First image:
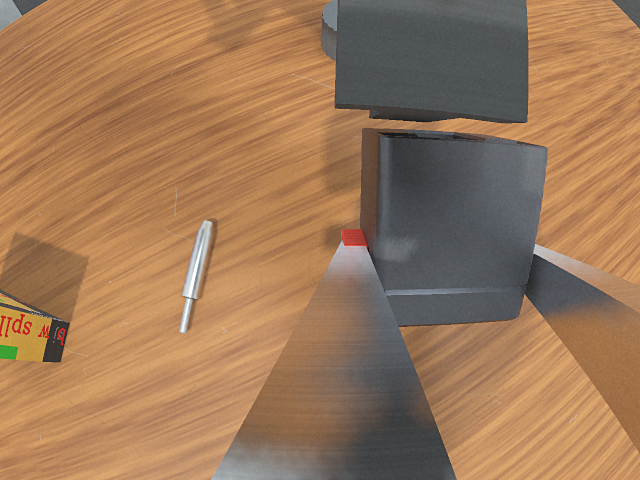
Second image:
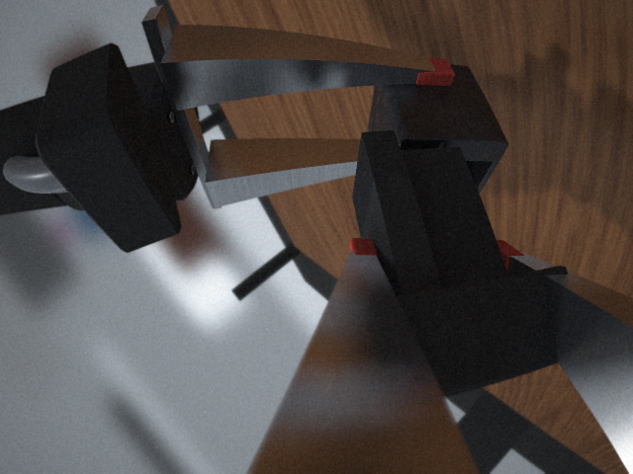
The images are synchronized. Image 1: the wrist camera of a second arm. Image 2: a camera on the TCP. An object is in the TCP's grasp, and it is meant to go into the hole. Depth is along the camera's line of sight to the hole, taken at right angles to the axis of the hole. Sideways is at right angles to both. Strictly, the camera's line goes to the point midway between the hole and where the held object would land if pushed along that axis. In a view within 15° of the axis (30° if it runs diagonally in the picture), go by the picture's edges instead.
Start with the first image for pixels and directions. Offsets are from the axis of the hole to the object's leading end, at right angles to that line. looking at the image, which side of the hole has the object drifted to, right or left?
left
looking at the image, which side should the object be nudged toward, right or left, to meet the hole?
right
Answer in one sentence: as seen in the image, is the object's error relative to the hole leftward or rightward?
Its error is leftward.
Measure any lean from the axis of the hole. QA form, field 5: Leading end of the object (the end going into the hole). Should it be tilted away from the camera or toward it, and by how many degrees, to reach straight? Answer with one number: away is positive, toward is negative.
4.4°
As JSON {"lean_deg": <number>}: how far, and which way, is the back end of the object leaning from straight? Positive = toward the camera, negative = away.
{"lean_deg": -4.4}
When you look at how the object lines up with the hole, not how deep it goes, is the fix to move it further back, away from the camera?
Yes
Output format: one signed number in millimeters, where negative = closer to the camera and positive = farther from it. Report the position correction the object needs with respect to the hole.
22.7
